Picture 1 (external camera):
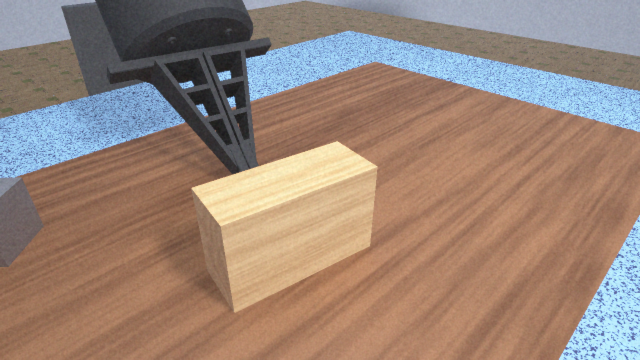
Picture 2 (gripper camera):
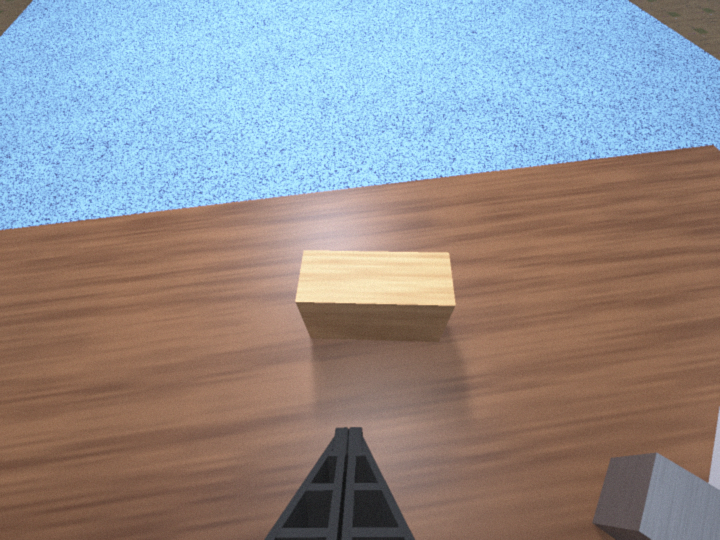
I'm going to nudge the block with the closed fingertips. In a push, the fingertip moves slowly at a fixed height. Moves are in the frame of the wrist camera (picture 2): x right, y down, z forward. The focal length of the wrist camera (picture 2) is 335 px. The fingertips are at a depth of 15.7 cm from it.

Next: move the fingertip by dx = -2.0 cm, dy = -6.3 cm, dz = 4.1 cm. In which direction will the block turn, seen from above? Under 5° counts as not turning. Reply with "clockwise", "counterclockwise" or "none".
clockwise

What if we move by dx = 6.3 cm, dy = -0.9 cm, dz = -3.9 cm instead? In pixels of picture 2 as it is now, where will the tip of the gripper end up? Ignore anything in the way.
(524, 471)
